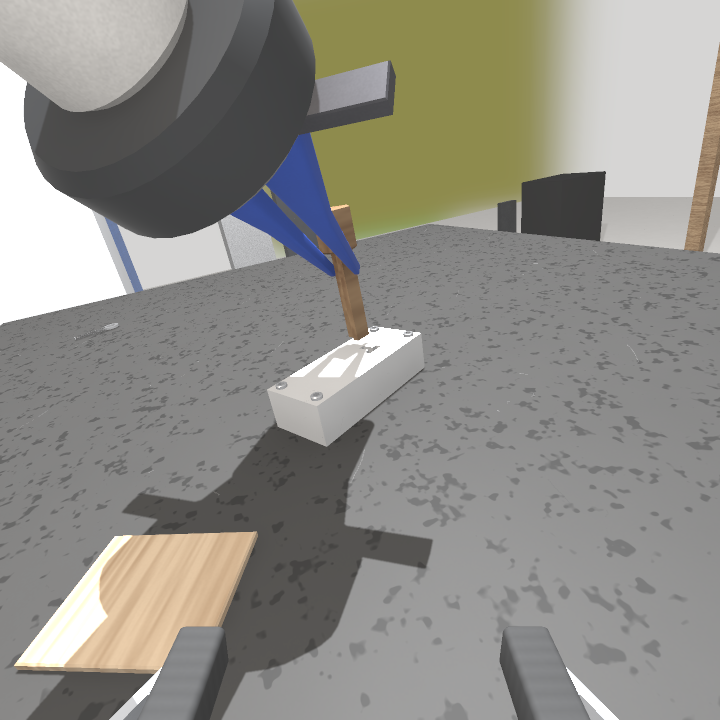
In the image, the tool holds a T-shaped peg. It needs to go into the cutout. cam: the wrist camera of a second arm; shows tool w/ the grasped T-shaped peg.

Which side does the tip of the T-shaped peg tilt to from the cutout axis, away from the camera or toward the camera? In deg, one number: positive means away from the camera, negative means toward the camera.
-1

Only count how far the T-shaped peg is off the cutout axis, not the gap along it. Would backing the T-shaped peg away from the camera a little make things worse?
Yes

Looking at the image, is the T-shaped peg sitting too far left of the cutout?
Yes

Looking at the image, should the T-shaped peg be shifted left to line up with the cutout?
No

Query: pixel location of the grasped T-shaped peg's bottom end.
(357, 336)

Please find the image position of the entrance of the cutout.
(368, 348)

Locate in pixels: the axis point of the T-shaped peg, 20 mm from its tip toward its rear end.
(350, 304)

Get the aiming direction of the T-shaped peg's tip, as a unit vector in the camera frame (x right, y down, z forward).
[0.19, 0.90, 0.40]

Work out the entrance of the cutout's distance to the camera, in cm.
23.9 cm

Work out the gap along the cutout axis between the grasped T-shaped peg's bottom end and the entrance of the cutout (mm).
5.2

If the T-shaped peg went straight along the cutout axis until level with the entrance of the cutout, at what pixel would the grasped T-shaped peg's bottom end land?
(358, 344)

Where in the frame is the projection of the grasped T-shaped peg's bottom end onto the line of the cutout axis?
(367, 340)

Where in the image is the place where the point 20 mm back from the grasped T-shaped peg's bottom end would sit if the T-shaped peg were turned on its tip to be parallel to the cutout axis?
(351, 304)
